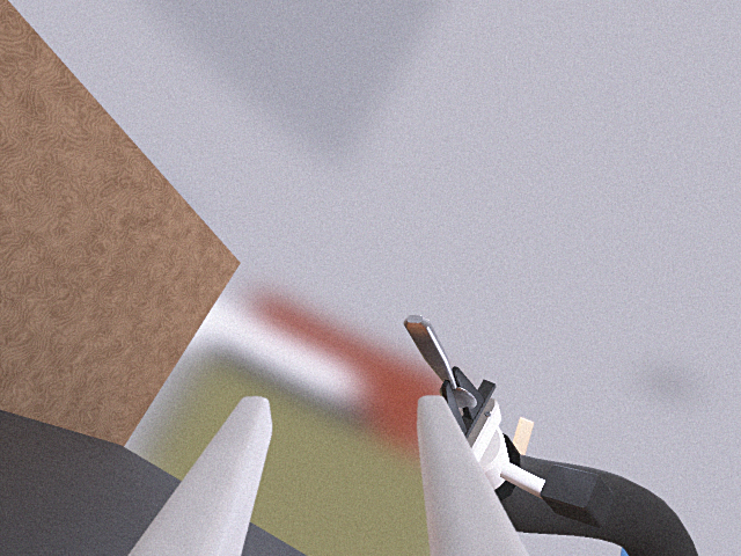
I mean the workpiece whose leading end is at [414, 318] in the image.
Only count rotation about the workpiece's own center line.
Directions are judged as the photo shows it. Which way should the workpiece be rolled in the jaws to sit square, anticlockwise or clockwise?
clockwise
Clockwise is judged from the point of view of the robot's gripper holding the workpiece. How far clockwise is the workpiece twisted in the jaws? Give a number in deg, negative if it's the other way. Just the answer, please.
15.8
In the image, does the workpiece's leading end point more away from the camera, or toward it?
toward
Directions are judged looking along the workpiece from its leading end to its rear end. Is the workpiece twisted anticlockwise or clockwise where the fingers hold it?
anticlockwise
